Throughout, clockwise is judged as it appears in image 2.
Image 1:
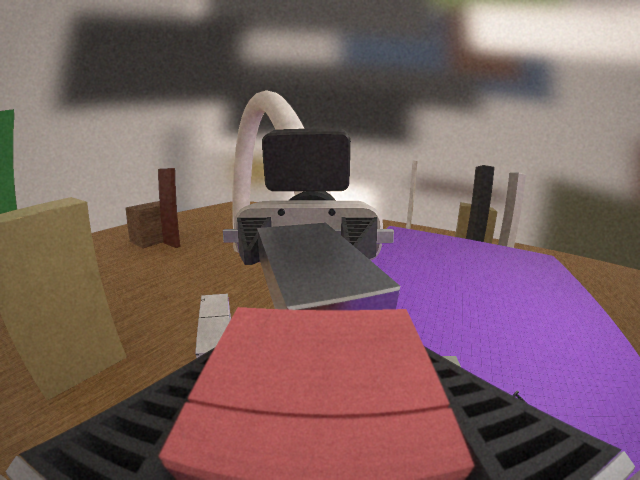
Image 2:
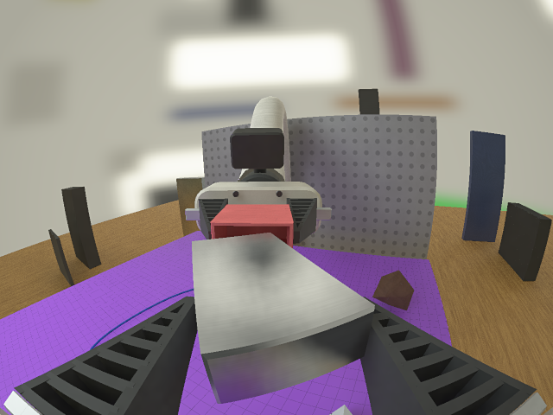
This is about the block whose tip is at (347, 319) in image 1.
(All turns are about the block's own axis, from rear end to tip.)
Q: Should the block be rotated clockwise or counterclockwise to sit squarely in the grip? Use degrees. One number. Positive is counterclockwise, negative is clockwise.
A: -2
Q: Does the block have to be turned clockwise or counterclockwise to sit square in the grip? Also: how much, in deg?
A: Clockwise, 2°
